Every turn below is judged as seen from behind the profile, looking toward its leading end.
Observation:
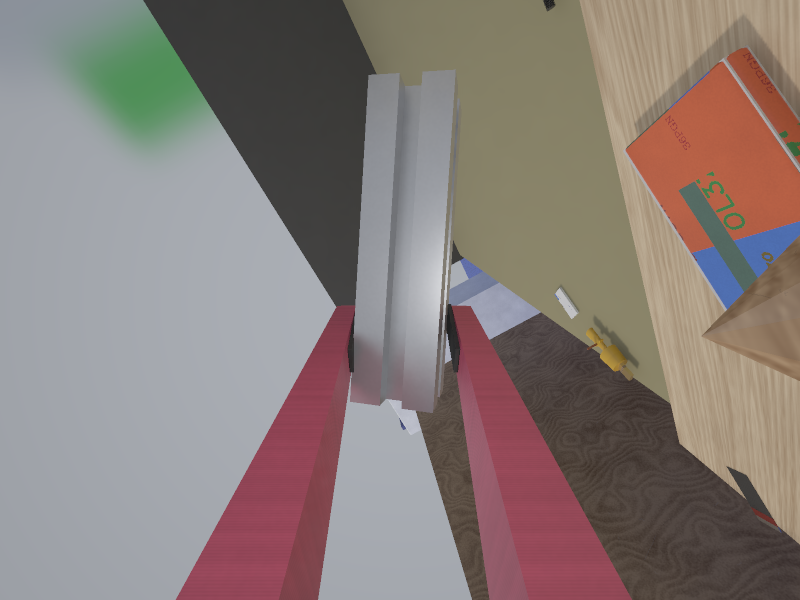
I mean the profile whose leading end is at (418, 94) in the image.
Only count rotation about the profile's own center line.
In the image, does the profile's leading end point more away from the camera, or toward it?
away
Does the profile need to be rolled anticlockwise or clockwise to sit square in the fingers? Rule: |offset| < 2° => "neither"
clockwise
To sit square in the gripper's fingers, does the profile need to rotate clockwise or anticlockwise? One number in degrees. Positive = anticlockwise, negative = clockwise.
-12.5
